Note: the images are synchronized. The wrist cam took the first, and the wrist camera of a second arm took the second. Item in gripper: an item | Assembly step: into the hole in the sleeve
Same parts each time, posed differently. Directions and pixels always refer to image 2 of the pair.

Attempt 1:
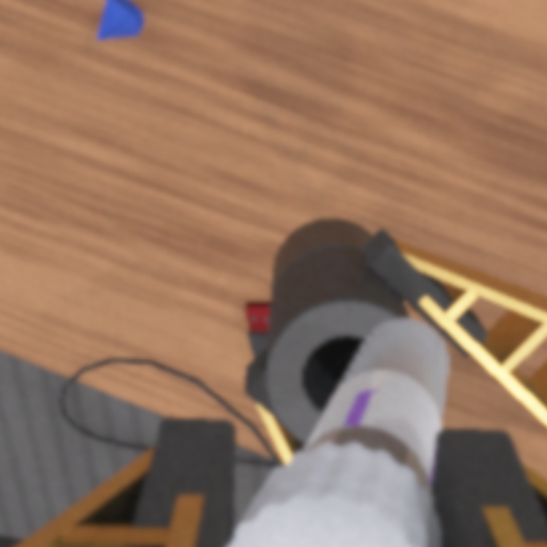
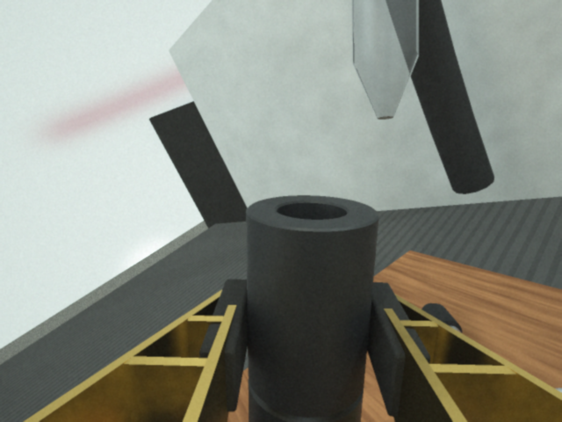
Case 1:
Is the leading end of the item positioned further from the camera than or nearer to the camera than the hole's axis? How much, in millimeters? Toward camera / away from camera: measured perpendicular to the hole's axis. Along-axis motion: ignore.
further, 4.7 mm
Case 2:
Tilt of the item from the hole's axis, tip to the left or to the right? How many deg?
right, 4 deg
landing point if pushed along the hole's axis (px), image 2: [377, 207]
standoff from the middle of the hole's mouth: 19.4 mm

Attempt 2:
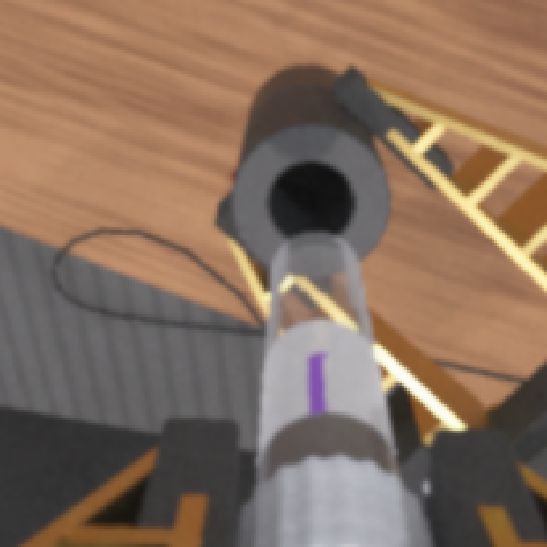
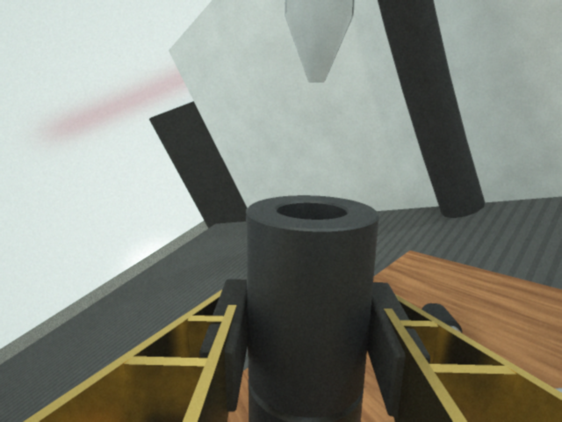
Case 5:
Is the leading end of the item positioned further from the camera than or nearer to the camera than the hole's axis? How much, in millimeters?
0.0 mm
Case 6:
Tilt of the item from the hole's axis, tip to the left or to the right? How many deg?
0 deg
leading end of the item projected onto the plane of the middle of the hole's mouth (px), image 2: [311, 209]
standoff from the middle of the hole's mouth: 26.1 mm

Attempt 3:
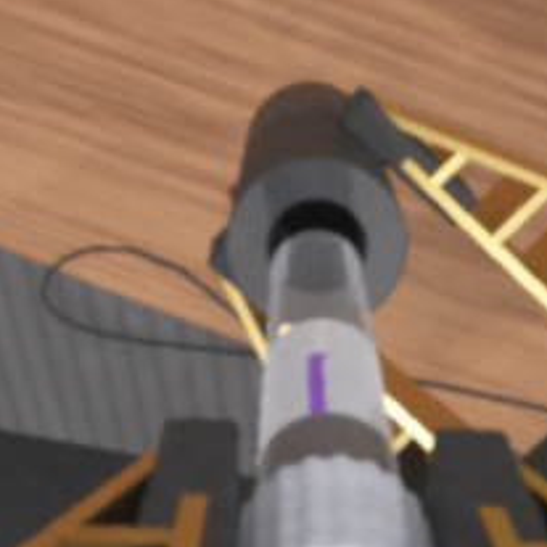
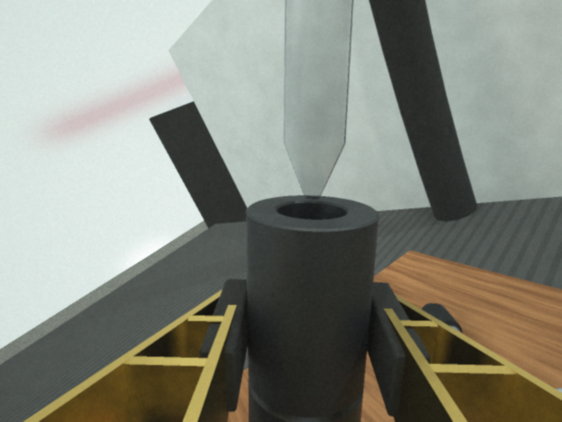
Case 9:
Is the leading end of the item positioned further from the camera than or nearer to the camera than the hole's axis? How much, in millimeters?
further, 0.7 mm
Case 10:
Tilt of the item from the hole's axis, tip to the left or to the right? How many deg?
0 deg
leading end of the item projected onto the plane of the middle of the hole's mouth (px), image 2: [311, 208]
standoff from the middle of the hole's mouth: 2.4 mm

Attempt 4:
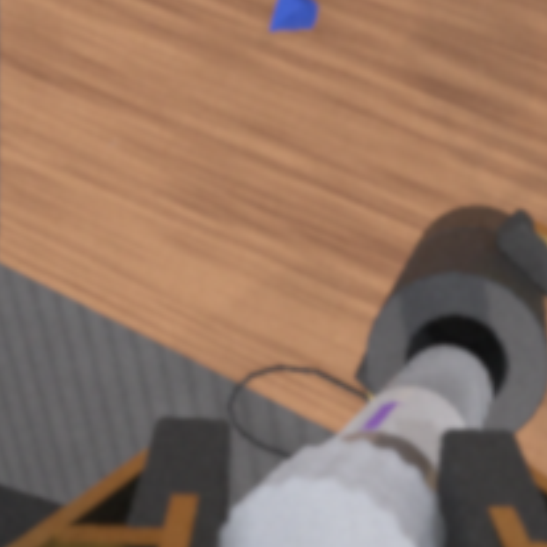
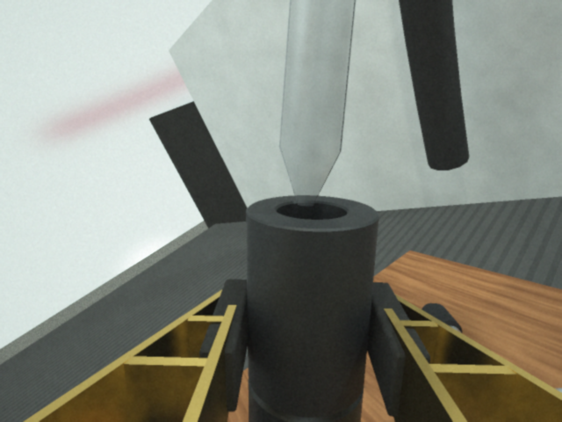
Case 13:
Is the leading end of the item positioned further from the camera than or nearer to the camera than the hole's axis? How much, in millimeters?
nearer, 1.4 mm
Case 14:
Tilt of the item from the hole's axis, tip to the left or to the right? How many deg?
left, 3 deg
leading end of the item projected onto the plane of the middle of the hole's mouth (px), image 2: [304, 210]
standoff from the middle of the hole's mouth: 1.2 mm

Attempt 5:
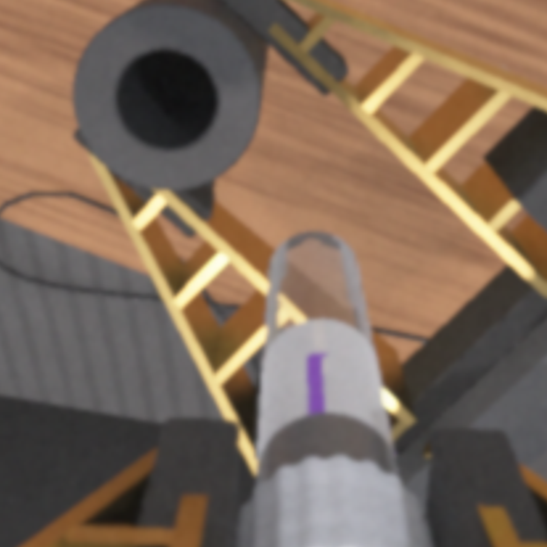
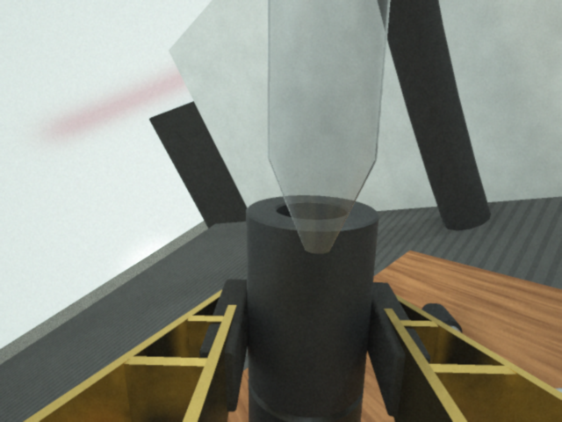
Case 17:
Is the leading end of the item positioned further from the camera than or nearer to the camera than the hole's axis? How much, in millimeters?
nearer, 31.6 mm
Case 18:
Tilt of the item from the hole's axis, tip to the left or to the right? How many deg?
0 deg
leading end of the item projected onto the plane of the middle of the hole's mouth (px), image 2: [316, 269]
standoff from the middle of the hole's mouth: 2.9 mm
